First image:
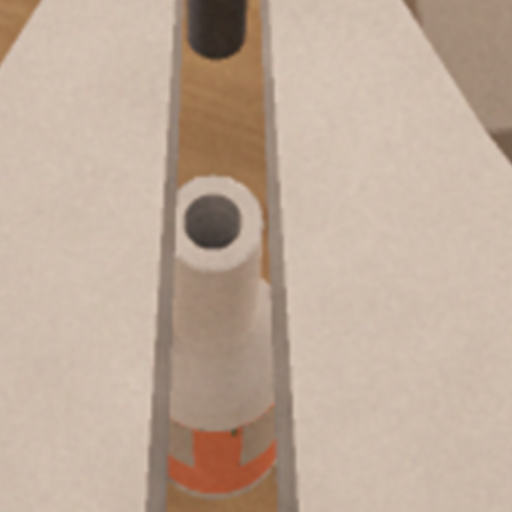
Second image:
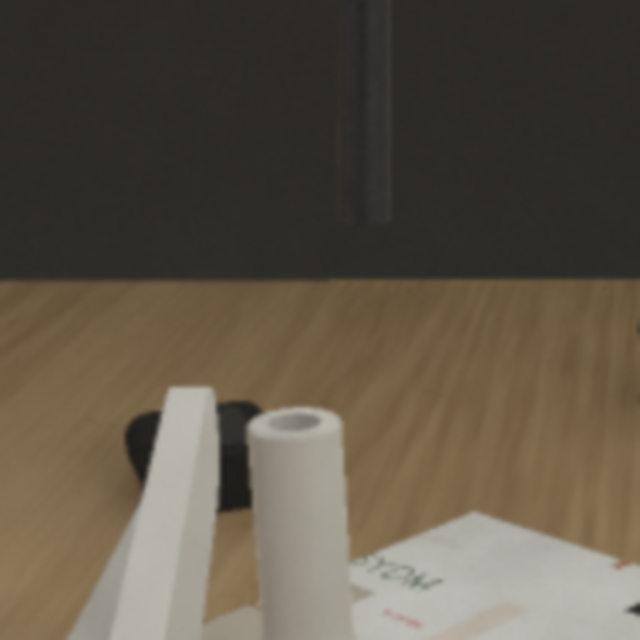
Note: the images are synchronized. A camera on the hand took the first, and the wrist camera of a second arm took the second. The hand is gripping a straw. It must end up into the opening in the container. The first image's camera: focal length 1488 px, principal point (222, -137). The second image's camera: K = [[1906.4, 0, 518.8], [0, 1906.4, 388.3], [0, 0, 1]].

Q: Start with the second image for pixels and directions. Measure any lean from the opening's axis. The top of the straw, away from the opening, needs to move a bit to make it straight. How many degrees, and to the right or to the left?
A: 3° to the left

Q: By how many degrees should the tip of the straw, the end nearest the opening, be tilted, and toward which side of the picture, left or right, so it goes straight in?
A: 3° to the right

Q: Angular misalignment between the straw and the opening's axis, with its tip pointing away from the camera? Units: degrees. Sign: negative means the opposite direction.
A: 1

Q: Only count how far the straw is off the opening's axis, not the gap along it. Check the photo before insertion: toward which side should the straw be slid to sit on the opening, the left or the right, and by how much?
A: The left, 11.2 mm

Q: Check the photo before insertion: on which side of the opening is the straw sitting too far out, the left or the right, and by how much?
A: The right, 11.2 mm

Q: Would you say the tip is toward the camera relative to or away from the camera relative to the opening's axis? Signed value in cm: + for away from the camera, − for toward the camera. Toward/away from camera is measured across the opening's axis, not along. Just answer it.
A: 0.12

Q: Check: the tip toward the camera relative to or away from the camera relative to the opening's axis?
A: away
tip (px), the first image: (216, 34)
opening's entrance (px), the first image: (212, 221)
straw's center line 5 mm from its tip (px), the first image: (216, 10)
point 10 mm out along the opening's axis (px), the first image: (212, 188)
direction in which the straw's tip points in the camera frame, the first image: [-0.02, 0.63, 0.78]
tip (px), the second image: (364, 218)
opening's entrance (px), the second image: (294, 422)
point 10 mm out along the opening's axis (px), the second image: (289, 353)
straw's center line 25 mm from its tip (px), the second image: (363, 32)
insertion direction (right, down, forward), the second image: [0.03, 0.95, 0.31]
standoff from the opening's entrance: 2.81 cm
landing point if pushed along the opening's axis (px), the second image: (374, 414)
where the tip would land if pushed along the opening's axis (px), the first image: (216, 141)

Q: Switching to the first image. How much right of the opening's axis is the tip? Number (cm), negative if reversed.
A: 0.06
